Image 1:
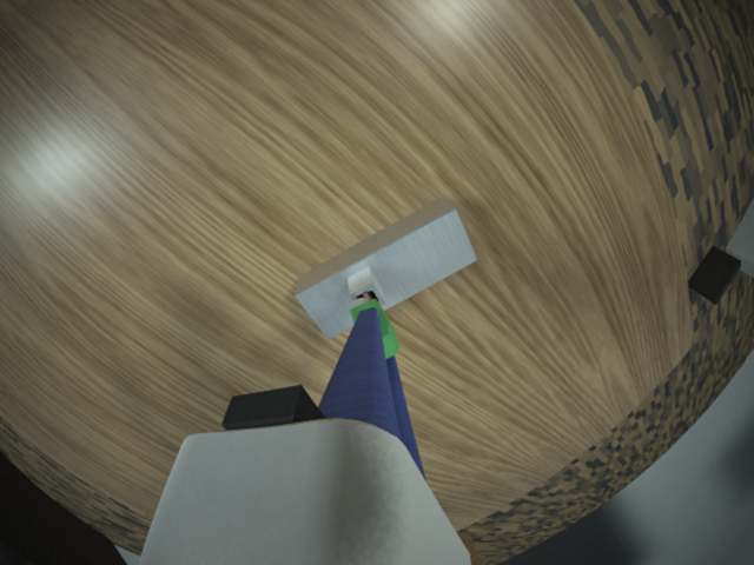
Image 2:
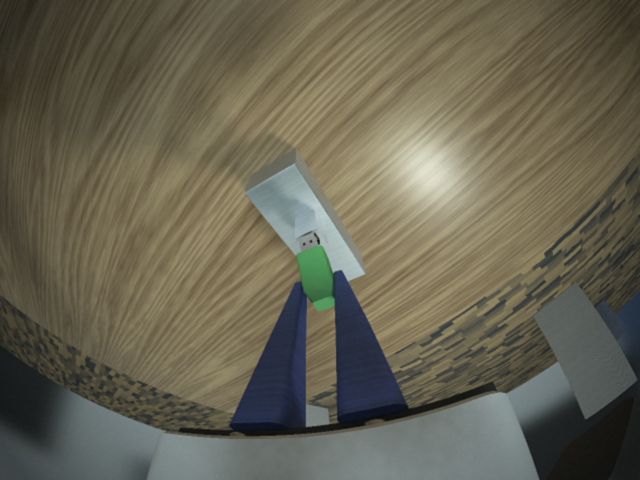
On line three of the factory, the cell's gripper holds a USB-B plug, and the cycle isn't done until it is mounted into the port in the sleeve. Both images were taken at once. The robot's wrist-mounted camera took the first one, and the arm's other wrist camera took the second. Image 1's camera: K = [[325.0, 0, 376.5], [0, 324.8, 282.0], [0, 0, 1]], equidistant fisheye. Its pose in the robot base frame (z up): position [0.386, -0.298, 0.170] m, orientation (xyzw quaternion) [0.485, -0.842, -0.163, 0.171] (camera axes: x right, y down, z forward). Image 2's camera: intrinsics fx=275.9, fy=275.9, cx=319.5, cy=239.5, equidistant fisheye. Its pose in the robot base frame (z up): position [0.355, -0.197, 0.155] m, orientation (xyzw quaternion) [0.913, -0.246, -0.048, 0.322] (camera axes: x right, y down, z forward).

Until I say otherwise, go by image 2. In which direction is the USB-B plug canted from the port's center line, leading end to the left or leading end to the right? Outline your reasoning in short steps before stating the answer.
Leading end at (308, 239)
30 mm back along its center line: (320, 286)
If it were straight, that would be at (310, 283)
The difference has a component of 9.4 px to the right
At about 2.35 px/mm, that's 9.4 / 2.35 = 4.0 mm
Its back end leans asin(4.0 / 30) = 8° that way, so its leading end points to the left
Answer: Left

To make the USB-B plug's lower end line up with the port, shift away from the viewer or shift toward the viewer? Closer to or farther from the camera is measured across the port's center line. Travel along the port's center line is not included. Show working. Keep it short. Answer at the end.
Image 2: leading end at (308, 239), port at (311, 241)
Image 1: leading end at (362, 305), port at (368, 299)
Let g be the gap along the axis, d the offset away from image 2's camera, and s the offset to the right in image 2
s ≈ -1.7 mm
In image 2 it looks -1.0 mm out along the axis: 0.62 g + 0.79 d + 0.01 s = -1.0
In image 1 it looks -3.2 mm across the axis (right is positive): 0.99 d + 0.15 s = -3.2
Solving: g = 2.2 mm, d = -3.0 mm
Answer: Away

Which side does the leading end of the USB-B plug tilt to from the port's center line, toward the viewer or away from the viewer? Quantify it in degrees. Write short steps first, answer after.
If it were straight, the USB-B plug would be seen about 38° from end-on
It's seen about 44° from end-on
Its back end leans 44 - 38 = 6° away from the viewer, so its leading end points toward the viewer
Answer: 6 degrees toward
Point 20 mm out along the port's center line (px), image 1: (373, 324)
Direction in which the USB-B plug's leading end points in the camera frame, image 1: [-0.23, -0.31, 0.92]
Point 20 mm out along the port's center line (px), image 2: (313, 268)
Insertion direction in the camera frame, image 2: [-0.07, -0.61, 0.79]
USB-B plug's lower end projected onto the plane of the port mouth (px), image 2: (307, 237)
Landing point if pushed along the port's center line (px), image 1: (361, 303)

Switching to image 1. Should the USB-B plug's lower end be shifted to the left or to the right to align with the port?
Right

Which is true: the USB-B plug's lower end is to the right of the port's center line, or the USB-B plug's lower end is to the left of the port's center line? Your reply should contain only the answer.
Left
